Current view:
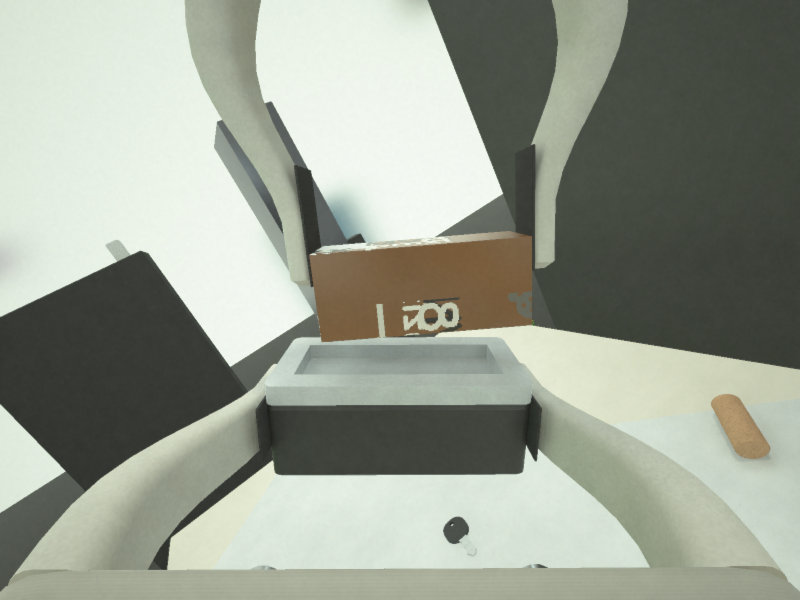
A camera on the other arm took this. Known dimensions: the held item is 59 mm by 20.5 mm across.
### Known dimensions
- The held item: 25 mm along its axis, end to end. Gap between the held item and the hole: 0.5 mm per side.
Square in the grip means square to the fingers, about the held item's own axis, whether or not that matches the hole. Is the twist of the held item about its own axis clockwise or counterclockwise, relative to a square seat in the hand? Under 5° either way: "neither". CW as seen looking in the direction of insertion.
neither
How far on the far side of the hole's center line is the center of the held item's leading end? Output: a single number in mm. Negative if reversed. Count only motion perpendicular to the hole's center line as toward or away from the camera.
0.6
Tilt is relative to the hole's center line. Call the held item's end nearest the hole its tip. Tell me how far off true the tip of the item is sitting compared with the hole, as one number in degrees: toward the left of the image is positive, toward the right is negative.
-4.6°
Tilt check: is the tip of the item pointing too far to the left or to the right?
right
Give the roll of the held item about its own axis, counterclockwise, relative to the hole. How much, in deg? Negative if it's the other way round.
0.9
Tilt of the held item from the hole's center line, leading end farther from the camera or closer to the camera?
Closer
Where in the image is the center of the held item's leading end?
(423, 323)
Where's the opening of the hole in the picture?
(398, 358)
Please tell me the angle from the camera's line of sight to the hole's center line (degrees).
65.1
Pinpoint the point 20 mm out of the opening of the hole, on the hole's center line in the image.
(398, 296)
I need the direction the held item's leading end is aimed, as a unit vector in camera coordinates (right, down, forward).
[0.08, 0.97, 0.24]
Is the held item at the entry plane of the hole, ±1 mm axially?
No
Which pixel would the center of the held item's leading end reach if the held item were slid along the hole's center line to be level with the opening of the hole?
(423, 357)
